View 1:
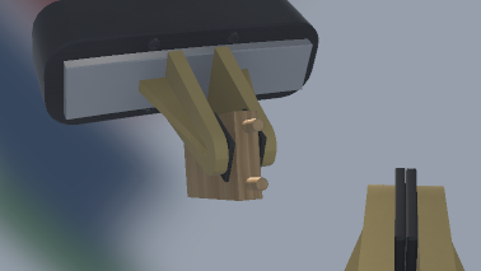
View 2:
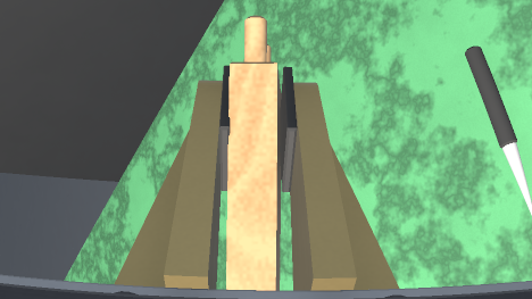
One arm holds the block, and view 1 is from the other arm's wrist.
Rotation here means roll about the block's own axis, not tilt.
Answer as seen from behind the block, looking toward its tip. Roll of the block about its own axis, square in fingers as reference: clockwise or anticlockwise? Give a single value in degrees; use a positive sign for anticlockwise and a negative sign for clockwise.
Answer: 5
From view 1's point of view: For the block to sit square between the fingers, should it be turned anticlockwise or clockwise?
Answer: anticlockwise
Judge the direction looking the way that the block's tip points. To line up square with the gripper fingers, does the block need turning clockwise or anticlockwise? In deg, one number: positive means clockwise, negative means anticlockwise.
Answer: 5
